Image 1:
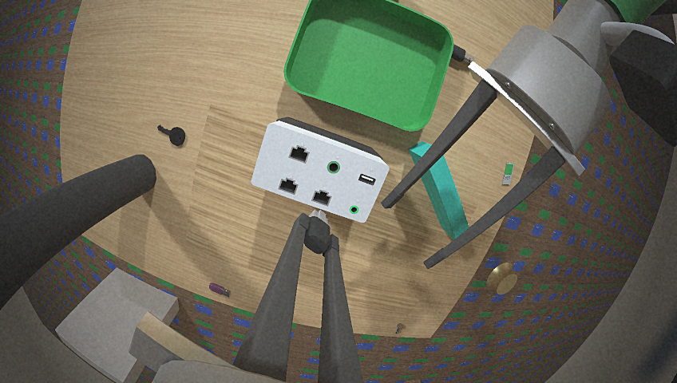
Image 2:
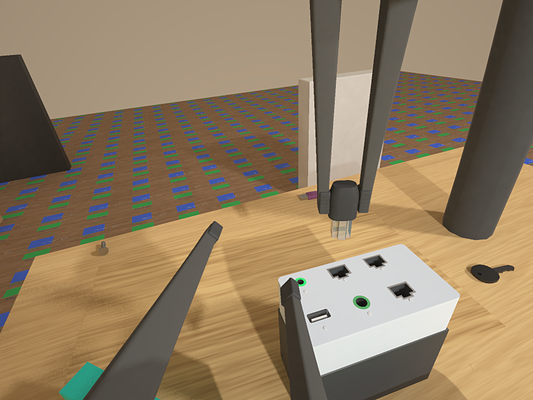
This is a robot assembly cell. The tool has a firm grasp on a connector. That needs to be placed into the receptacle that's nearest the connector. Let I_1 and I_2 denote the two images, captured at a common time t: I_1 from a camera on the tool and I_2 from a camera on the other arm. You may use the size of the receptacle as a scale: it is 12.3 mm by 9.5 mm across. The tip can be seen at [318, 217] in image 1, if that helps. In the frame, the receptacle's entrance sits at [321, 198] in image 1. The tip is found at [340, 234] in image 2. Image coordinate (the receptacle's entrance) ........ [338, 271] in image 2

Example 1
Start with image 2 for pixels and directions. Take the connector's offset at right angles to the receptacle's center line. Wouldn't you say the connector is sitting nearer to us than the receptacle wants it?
No
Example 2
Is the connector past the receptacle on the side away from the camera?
Yes
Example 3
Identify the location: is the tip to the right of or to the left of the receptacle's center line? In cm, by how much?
left, 0.15 cm
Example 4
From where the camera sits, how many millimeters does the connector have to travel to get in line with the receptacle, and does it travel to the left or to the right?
1.5 mm, to the right
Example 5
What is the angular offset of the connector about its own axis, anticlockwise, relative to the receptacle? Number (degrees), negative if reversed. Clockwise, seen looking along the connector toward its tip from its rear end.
-19.2
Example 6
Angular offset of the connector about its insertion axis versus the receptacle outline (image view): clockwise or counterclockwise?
clockwise
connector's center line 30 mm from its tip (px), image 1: [316, 238]
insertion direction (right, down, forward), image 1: [0.00, -0.29, 0.96]
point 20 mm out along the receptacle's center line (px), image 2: [341, 249]
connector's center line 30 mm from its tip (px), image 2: [343, 195]
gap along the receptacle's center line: 2.93 cm
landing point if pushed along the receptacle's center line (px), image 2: [336, 267]
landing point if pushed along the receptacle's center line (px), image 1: [319, 202]
